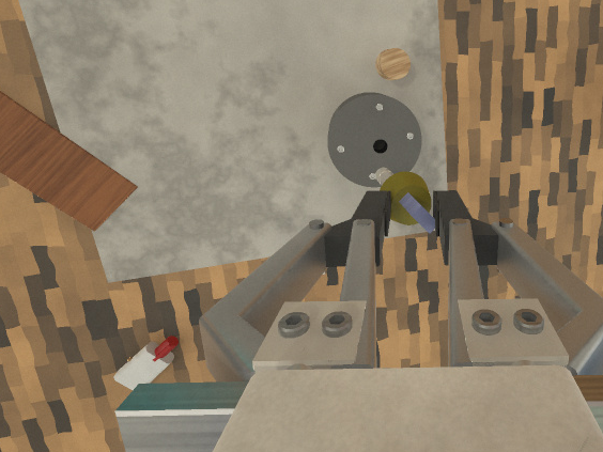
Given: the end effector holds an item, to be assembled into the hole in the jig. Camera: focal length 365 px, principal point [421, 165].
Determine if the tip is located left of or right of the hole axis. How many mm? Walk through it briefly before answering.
Tip at [382, 174], hole at [380, 146]
Gap along the axis ≈ 30.5 mm
Pushed straight in, it lands at [377, 163]
Its miss has a component of 3.8 px left
Scale that way ≈ 1.54 px/mm
Offset = 3.8 / 1.54 = 2.5 mm
Final answer: Left, 2.5 mm

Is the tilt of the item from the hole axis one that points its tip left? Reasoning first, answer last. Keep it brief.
Tip at [382, 174]
50 mm back along its center line: [409, 202]
If it were straight, that would be at [396, 203]
The difference has a component of 12.6 px right
At about 2.23 px/mm, that's 12.6 / 2.23 = 5.7 mm
Its tail end leans asin(5.7 / 50) = 7° that way, so its tip points left
Final answer: Yes

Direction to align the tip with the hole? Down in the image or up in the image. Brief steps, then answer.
Tip at [382, 174], hole at [380, 146]
Gap along the axis ≈ 30.5 mm
Pushed straight in, it lands at [377, 163]
Its miss has a component of 16.5 px down in the image
Scale that way ≈ 1.51 px/mm
Offset = 16.5 / 1.51 = 10.9 mm
Final answer: Up
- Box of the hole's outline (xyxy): [373, 139, 387, 153]
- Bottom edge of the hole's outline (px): [380, 153]
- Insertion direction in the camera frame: [-0.22, -0.23, 0.95]
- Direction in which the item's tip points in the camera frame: [-0.33, -0.22, 0.92]
